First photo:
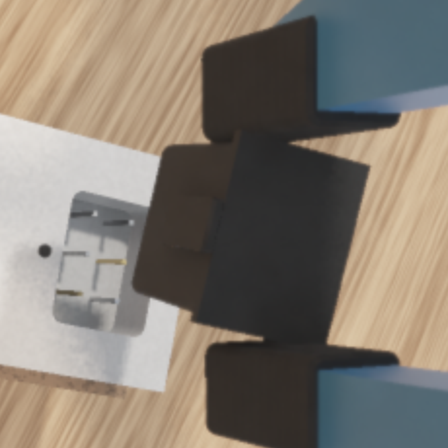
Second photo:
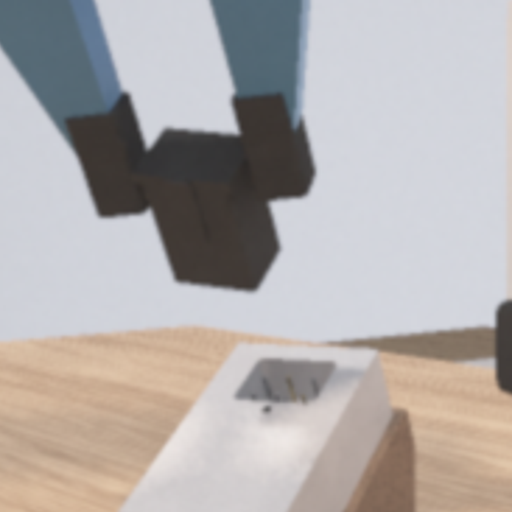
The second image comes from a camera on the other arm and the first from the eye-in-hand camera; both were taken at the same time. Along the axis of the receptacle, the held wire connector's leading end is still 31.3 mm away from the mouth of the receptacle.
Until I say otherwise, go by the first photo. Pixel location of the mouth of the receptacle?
(109, 265)

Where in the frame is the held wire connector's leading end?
(200, 230)

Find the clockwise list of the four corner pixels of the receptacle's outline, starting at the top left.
(74, 188), (166, 211), (142, 338), (50, 321)

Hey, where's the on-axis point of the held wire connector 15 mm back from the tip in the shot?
(240, 236)

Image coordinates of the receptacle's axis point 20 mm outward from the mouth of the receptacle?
(170, 266)

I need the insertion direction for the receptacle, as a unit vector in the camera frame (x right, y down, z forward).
[-0.46, -0.08, 0.89]

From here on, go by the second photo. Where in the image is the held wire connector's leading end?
(228, 265)

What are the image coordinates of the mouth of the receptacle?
(285, 380)

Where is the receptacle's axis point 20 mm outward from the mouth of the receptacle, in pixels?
(264, 304)

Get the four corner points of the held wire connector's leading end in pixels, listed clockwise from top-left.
(201, 237), (283, 246), (256, 294), (172, 283)

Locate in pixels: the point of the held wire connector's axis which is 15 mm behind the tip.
(211, 208)

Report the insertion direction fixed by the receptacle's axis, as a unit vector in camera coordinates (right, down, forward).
[0.15, 0.84, 0.52]

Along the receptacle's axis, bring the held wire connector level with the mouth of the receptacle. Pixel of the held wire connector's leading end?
(264, 386)

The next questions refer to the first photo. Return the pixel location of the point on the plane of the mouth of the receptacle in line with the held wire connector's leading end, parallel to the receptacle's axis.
(99, 233)

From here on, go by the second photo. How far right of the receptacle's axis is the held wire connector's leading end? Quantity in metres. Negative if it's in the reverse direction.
-0.0048

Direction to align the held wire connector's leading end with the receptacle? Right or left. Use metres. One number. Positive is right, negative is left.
0.0048

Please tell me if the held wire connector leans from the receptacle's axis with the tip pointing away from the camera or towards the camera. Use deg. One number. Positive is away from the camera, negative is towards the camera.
11

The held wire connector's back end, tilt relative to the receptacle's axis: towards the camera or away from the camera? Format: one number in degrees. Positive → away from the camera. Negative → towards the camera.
-11

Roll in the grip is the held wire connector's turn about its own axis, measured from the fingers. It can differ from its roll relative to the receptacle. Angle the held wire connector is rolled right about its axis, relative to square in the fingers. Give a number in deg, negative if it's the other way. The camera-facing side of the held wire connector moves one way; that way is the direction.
-14

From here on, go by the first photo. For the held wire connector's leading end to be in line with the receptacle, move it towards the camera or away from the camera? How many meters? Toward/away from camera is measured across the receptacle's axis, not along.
0.0015 m away

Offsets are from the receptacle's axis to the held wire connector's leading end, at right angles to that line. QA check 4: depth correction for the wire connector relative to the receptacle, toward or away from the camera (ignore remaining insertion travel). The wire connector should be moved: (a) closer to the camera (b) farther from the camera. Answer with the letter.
b
